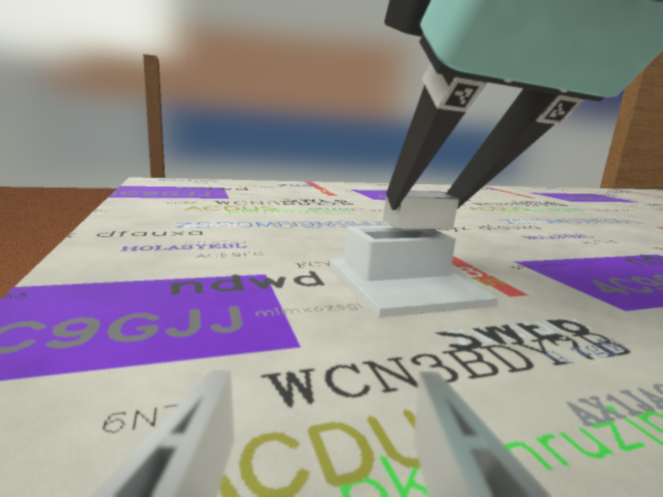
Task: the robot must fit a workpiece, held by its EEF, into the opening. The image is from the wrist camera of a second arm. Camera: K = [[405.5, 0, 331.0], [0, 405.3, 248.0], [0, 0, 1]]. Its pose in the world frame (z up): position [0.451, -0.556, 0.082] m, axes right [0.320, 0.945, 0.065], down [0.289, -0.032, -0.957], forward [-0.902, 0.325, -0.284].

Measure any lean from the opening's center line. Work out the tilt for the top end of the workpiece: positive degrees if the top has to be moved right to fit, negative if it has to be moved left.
-3°

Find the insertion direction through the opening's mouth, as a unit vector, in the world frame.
[0.00, 0.00, -1.00]

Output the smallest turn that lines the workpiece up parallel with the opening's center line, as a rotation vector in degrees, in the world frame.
[2, -2, 0]

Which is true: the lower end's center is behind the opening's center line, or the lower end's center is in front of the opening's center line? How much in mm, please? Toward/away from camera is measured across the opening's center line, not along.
Hard to tell from this view: somewhere between 5.0 mm behind and 18.0 mm behind. A closer look or another angle would help.

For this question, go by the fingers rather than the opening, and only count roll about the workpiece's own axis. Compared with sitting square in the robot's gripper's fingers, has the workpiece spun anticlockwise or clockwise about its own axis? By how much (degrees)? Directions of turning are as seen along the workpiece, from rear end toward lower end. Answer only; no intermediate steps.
0°

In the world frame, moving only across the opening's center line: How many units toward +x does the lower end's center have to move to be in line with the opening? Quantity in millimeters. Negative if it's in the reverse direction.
1.3
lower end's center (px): (417, 225)
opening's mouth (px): (400, 232)
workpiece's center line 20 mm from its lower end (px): (422, 196)
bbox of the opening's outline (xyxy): [361, 228, 439, 238]
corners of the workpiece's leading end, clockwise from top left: (383, 221), (435, 222), (451, 229), (397, 229)
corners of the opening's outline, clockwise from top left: (361, 229), (421, 228), (439, 236), (376, 238)
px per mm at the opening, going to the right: 1.5
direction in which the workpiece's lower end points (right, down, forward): [-0.11, 0.94, 0.31]
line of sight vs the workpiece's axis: 77°
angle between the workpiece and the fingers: 37°
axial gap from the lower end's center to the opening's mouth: 4.5 mm
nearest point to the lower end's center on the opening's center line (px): (401, 226)
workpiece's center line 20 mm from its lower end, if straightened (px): (421, 196)
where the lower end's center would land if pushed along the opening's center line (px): (416, 231)
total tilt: 3°
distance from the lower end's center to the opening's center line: 13.4 mm
